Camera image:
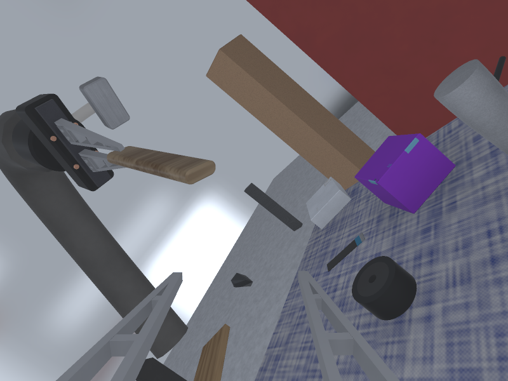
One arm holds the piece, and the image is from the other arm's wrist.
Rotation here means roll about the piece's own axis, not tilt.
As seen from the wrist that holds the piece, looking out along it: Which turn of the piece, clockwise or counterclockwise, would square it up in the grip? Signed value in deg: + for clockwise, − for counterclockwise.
16

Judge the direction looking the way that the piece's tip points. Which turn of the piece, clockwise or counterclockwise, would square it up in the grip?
clockwise

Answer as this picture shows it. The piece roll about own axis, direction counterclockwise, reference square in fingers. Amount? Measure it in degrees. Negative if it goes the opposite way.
-16
